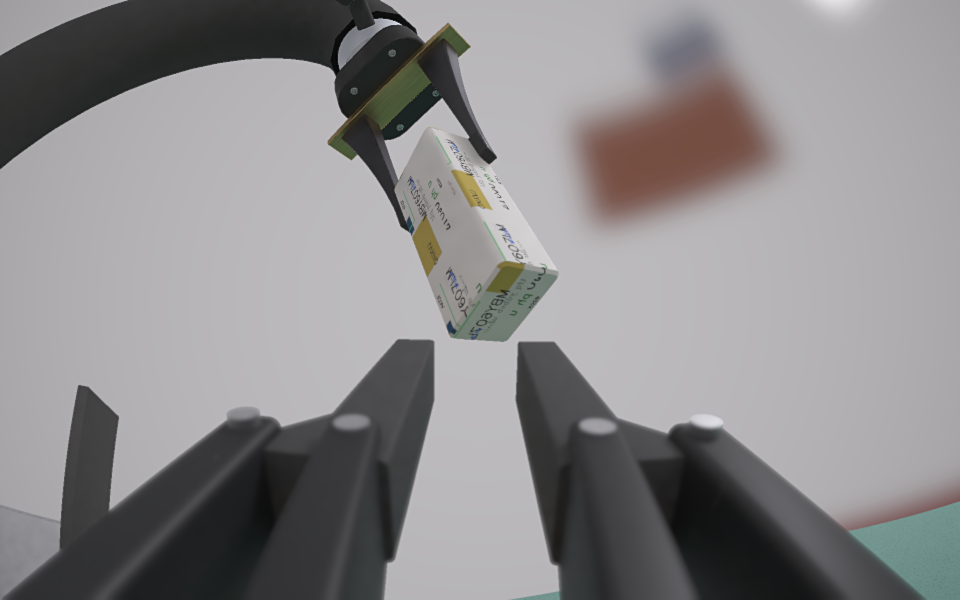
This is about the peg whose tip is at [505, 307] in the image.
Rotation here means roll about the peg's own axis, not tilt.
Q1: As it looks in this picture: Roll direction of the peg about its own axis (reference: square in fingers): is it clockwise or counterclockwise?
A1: counterclockwise

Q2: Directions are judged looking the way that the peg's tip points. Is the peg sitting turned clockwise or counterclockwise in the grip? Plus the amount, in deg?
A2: clockwise, 21.1°

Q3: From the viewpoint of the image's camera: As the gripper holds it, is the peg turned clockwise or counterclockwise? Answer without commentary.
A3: counterclockwise
